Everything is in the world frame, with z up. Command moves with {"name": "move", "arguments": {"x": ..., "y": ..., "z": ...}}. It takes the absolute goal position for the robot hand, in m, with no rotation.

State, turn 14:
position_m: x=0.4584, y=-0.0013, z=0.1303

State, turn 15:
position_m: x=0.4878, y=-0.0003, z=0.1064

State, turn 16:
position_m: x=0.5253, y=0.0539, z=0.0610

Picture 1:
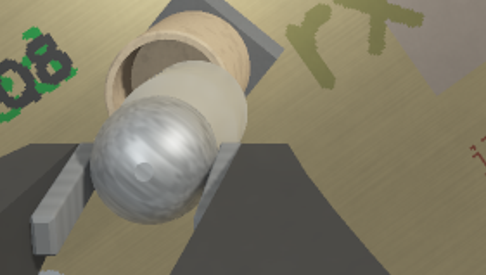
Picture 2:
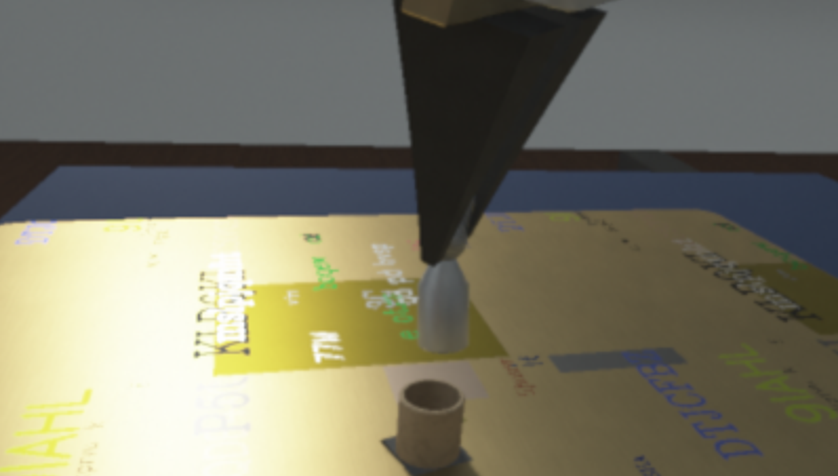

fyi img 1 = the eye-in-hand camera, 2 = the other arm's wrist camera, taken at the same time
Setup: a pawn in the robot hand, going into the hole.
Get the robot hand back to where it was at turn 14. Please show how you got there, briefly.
Now at x=0.5253, y=0.0539, z=0.0610
Move by x=-0.0669, y=-0.0552, z=0.0693
x: 0.5253 - 0.0669 = 0.4584
y: 0.0539 - 0.0552 = -0.0013
z: 0.0610 + 0.0693 = 0.1303
So: {"name": "move", "arguments": {"x": 0.4584, "y": -0.0013, "z": 0.1303}}

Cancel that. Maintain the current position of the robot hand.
{"name": "move", "arguments": {"x": 0.5253, "y": 0.0539, "z": 0.0610}}
